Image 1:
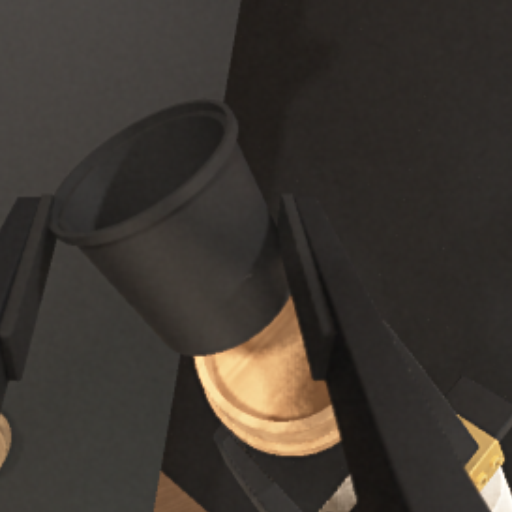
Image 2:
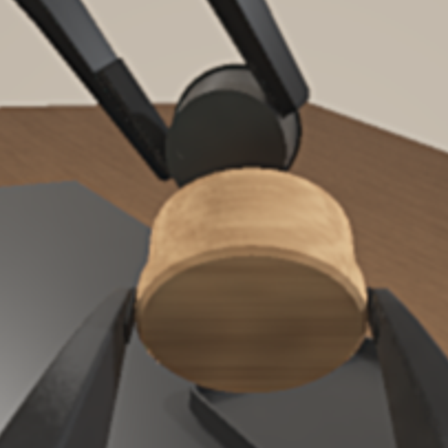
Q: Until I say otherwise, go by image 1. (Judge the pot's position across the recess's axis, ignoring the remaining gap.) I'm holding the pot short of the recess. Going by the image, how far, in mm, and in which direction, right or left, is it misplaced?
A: 7.5 mm, left
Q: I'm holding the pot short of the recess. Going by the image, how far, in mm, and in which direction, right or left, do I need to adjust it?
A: 7.5 mm, right
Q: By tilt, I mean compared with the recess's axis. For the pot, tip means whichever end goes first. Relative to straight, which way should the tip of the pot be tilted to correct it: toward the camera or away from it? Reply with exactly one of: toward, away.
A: away
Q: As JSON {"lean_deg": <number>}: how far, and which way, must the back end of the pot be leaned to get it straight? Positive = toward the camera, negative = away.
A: {"lean_deg": 27}
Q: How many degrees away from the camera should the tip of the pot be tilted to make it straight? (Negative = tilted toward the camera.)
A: 27°
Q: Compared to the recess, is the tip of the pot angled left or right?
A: Right.
